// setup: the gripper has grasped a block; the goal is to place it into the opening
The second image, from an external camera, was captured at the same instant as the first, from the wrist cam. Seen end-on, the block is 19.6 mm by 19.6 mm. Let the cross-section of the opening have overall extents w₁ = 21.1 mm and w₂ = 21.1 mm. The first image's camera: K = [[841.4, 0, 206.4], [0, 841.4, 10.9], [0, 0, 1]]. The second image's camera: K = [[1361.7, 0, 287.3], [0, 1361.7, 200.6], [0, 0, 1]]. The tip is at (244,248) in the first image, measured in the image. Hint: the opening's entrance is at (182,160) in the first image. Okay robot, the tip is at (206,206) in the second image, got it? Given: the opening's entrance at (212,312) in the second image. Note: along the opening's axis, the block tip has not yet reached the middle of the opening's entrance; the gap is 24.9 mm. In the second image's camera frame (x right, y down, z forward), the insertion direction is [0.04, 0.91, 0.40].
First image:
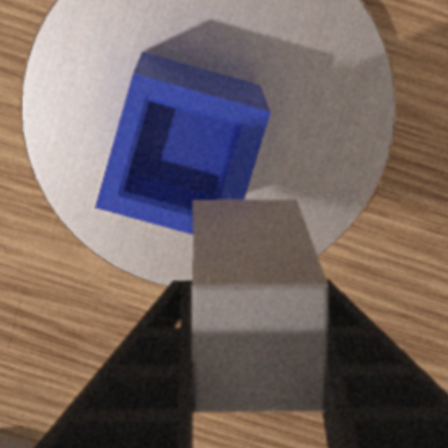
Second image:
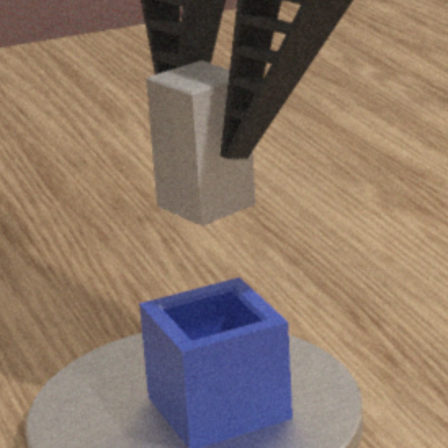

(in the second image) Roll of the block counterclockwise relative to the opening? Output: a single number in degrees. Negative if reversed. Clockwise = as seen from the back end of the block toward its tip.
16
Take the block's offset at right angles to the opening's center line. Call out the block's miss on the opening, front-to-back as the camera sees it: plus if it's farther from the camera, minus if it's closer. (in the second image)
+16 mm
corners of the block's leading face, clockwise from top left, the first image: (196,201), (293,201), (292,295), (196,295)
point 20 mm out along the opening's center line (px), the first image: (180,189)
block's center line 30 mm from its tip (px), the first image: (255,323)
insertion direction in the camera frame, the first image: [-0.01, -0.10, 0.99]
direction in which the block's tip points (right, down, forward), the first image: [-0.01, -0.10, 0.99]
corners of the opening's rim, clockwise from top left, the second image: (162,306), (231,288), (263,318), (192,338)
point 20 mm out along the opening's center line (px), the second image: (207,247)
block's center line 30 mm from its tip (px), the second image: (199,105)
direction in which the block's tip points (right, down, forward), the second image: [0.04, 0.91, 0.40]
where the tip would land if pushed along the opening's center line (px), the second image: (211,286)
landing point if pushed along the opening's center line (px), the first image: (238,205)
